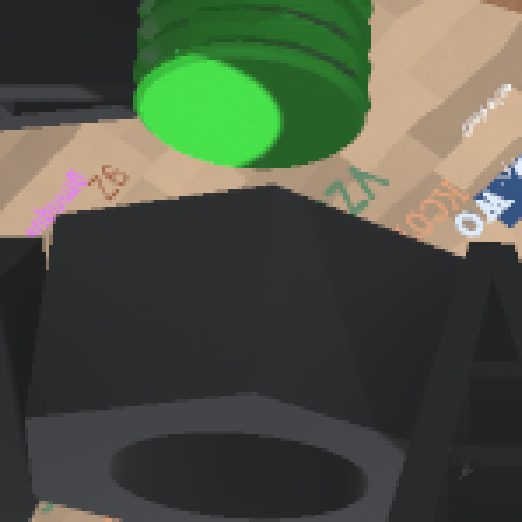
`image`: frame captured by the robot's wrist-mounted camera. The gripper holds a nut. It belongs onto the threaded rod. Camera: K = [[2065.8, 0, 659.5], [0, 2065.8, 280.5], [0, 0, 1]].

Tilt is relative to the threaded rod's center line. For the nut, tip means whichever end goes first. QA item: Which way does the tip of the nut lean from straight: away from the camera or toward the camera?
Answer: The tip leans 2° toward the camera.

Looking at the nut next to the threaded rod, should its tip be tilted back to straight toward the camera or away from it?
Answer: Its tip should be tilted back away from the camera.

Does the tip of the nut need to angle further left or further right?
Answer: Further left

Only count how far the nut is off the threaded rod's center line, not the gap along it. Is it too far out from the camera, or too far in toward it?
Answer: Too far out from the camera, 2.4 mm.

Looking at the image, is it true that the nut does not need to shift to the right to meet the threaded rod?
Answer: Yes

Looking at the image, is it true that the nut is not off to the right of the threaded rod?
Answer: No
